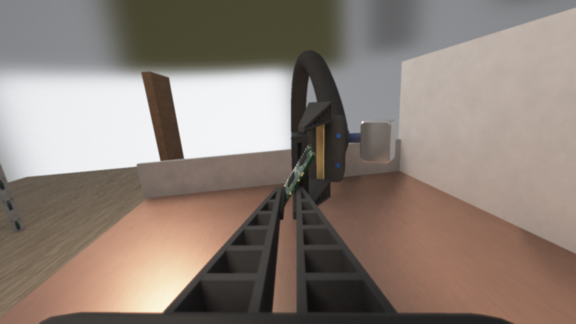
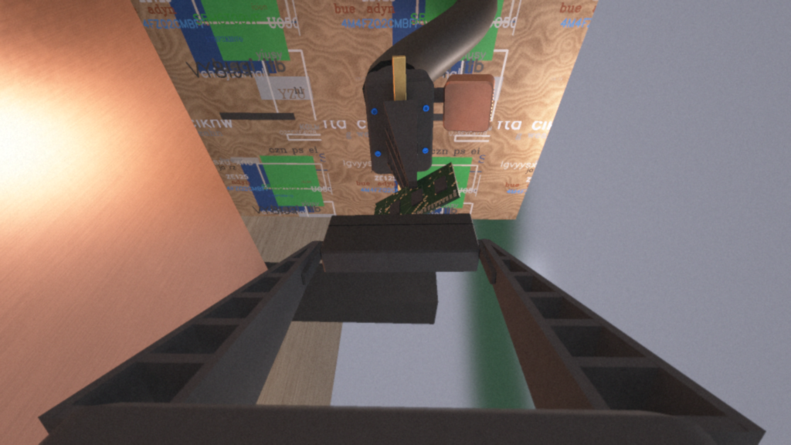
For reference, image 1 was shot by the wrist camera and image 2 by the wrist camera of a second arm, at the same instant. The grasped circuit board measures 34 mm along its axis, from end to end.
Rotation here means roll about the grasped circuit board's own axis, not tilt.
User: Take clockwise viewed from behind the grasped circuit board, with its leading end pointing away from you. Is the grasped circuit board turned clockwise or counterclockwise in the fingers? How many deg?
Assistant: clockwise, 31.2 deg
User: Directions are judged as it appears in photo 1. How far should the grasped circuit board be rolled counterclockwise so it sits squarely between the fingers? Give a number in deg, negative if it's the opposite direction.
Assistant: 31.2
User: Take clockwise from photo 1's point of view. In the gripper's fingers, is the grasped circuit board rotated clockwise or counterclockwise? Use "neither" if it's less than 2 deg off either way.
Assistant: clockwise
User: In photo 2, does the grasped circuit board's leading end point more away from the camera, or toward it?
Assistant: toward
